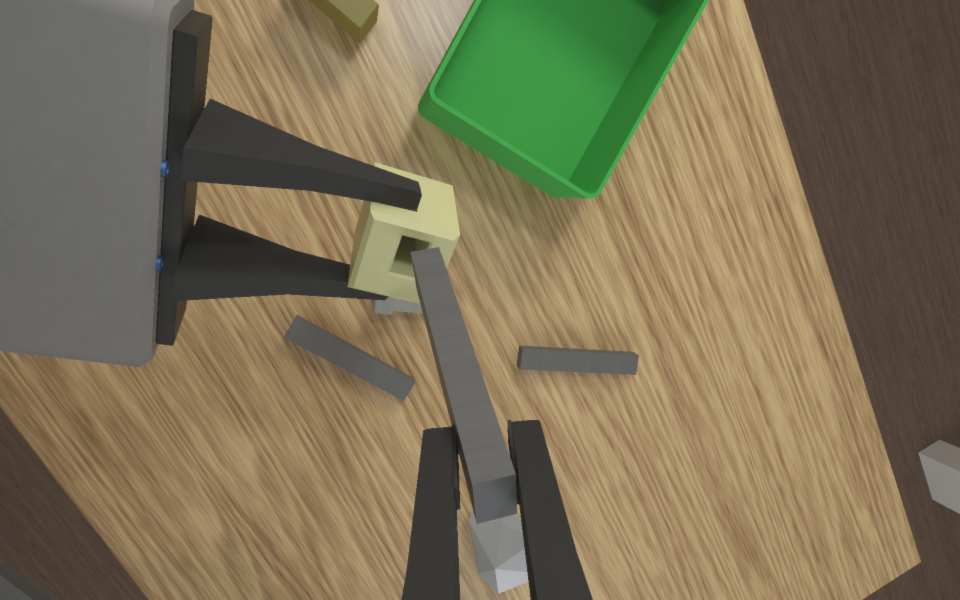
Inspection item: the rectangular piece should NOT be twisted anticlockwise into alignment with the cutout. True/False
True
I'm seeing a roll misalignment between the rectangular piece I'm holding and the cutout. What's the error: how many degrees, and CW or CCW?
24° CCW
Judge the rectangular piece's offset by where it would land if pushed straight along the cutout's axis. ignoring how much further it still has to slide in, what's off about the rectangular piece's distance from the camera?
it's too close
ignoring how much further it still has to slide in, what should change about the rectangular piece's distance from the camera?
make it farther
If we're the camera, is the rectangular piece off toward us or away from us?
toward us
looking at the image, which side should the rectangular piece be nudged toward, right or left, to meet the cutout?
left
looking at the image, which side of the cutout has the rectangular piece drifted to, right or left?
right
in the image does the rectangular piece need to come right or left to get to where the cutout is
left
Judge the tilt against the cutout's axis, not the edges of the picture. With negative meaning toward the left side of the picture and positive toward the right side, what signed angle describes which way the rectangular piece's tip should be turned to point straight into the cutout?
+7°
